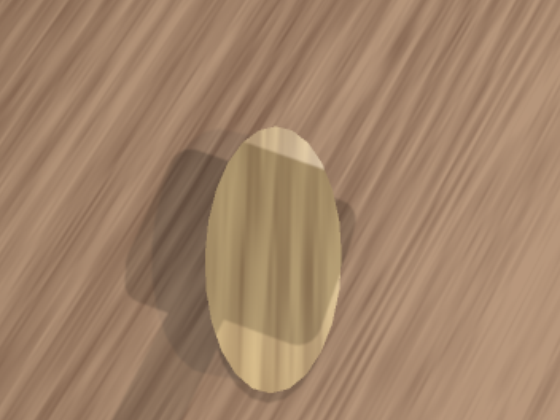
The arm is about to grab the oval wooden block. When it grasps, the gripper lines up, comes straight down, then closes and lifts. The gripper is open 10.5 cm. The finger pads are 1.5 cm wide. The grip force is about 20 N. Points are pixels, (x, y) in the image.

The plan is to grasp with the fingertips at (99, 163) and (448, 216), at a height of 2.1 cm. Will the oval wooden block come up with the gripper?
No
